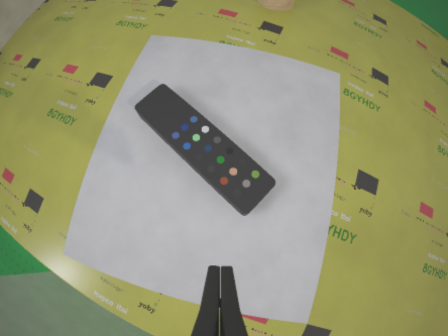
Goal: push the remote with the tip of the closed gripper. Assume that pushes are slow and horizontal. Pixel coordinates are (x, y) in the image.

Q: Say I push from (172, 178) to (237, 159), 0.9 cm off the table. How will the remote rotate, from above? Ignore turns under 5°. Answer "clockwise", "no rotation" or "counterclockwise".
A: counterclockwise
